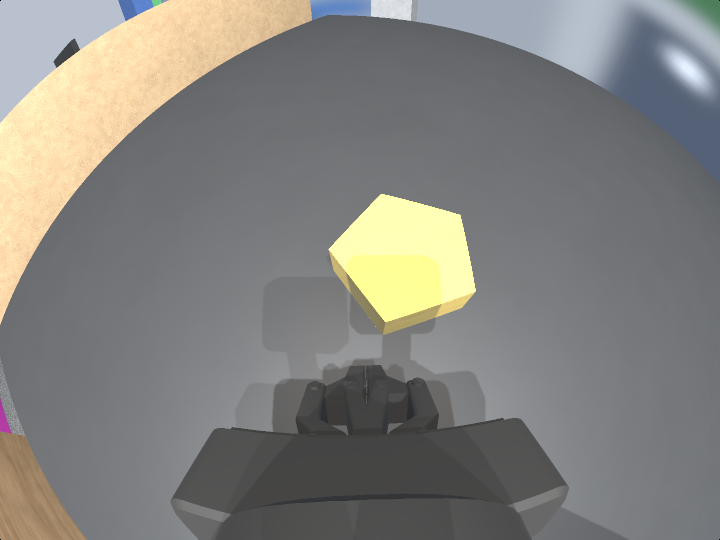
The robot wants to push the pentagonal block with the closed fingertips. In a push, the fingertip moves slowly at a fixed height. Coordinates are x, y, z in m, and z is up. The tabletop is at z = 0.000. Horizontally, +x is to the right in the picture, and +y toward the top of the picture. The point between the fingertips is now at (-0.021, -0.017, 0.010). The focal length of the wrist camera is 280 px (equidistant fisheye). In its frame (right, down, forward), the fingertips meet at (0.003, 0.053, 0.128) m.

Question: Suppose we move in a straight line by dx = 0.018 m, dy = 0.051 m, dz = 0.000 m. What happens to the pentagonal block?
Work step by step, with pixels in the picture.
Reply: The push goes from (366, 380) to (398, 285).
In the picture, it goes mostly up.
The center of mass is at (405, 260).
The push's line passes through the center of mass.
Pushing up, through the center of mass, slides it with almost no turn.
Answer: It slides along with almost no turn.
